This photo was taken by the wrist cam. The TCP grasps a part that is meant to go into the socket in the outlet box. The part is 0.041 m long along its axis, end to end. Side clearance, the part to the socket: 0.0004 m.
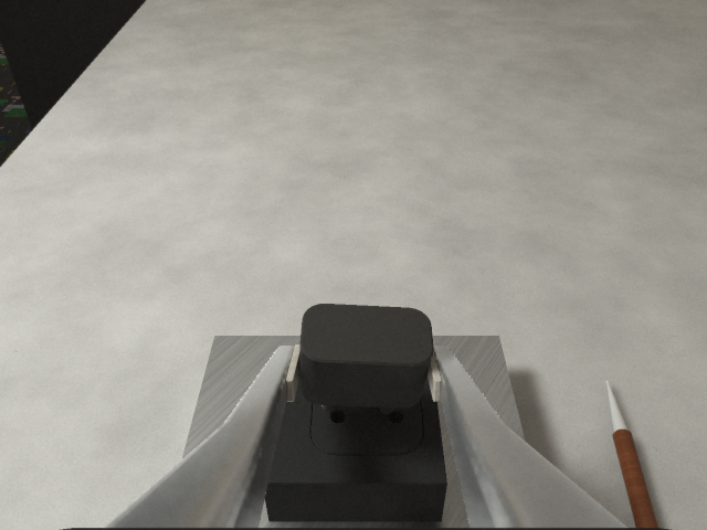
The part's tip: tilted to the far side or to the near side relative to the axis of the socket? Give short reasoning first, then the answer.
Tip at [357, 408]
30 mm back along its center line: [364, 355]
If it were straight, that would be at [357, 344]
The difference has a component of 10.7 px to the near side
At about 2.45 px/mm, that's 10.7 / 2.45 = 4.4 mm
Its back end leans asin(4.4 / 30) = 8° that way, so its tip points to the far side
=> Far side

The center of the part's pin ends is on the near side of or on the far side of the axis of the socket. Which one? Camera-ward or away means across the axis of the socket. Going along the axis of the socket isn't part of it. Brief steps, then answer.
Tip at [357, 408], socket at [366, 416]
Gap along the axis ≈ 1.1 mm
Pushed straight in, it lands at [357, 410]
Its miss has a component of 6.2 px to the far side
Scale that way ≈ 2.46 px/mm
Offset = 6.2 / 2.46 = 2.5 mm
=> Far side

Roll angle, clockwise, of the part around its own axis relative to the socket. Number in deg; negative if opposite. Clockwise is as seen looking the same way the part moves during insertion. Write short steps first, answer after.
Across its tip, its midline runs from [322, 406] to [392, 409]
Matched to the socket, that would run from [322, 406] to [392, 409]
So it's rolled about 0°
=> 0

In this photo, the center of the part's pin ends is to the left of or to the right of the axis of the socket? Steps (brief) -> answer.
Tip at [357, 408], socket at [366, 416]
Gap along the axis ≈ 1.1 mm
Pushed straight in, it lands at [357, 410]
Its miss has a component of 9.4 px left
Scale that way ≈ 3.03 px/mm
Offset = 9.4 / 3.03 = 3.1 mm
=> Left

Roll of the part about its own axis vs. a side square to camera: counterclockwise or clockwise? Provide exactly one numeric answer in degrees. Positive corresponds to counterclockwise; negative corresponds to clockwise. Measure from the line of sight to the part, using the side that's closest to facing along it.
6

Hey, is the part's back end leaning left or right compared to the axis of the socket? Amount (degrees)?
Right, 4°

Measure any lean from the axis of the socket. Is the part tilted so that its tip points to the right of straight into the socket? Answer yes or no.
no
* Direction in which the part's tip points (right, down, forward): [-0.07, 0.68, 0.73]
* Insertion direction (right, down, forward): [0.00, 0.78, 0.62]
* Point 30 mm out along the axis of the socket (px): [367, 352]
